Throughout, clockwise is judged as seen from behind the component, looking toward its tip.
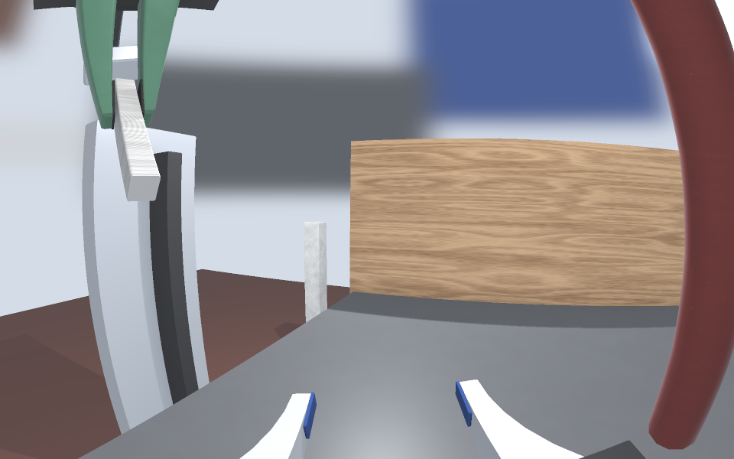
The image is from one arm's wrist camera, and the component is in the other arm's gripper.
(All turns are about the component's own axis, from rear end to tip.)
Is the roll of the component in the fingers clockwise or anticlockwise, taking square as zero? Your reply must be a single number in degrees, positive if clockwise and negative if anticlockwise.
-10.0
